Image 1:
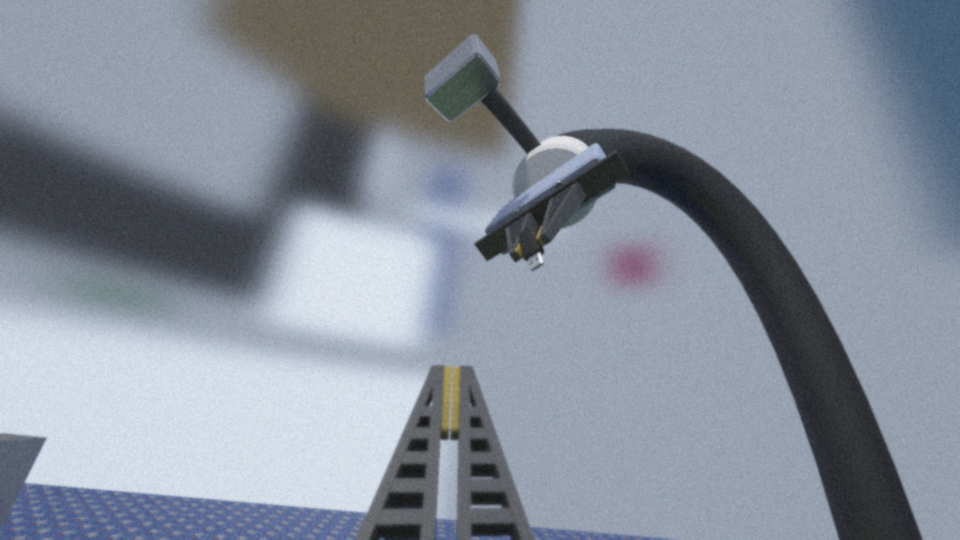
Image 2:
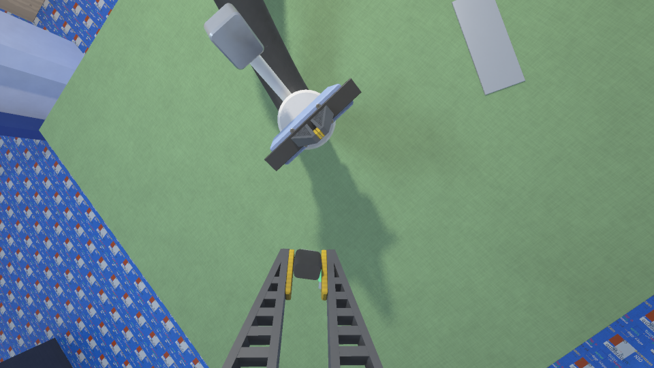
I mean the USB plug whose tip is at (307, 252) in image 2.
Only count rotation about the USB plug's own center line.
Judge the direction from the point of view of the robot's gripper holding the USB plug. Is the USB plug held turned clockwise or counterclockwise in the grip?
Clockwise
